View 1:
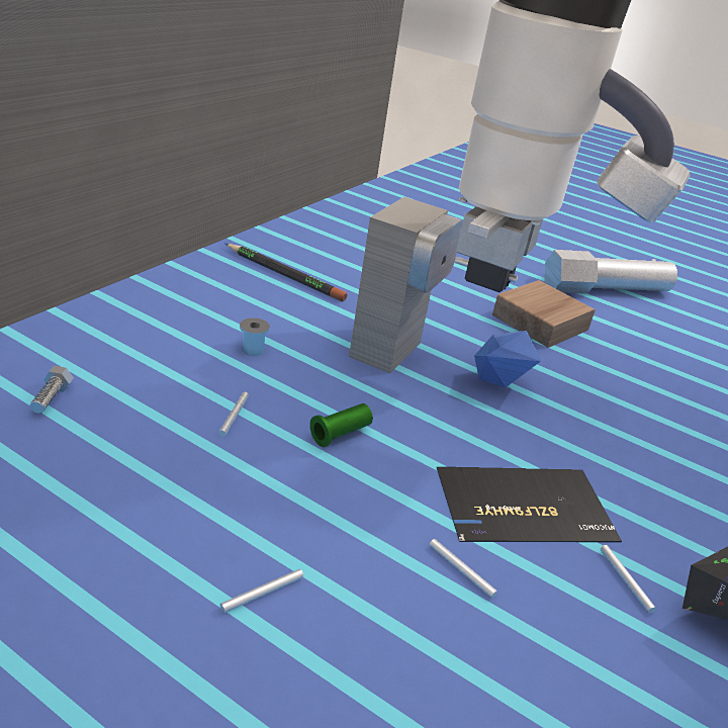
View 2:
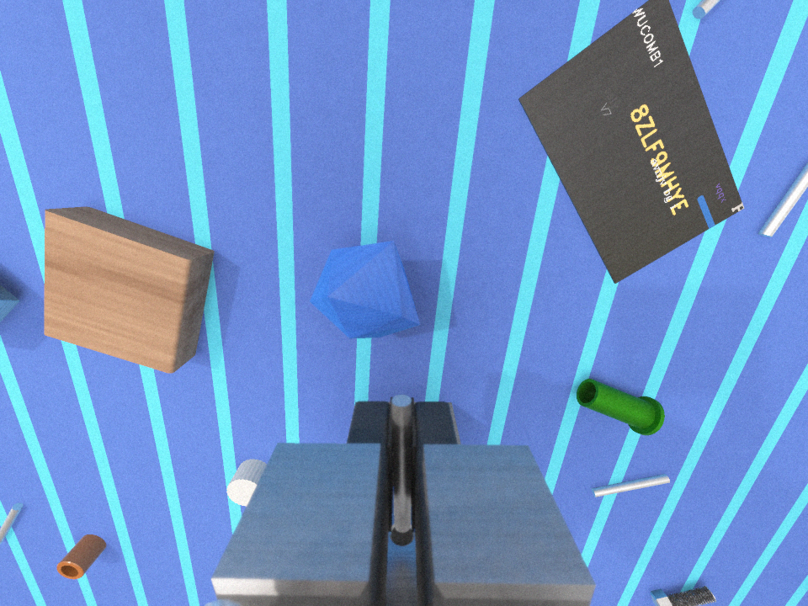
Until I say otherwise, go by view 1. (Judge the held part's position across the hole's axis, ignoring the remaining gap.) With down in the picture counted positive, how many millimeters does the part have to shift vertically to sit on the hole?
2.9 mm
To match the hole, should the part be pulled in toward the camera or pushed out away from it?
Pushed out
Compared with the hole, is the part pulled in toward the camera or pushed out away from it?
Pulled in
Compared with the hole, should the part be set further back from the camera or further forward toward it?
Further back
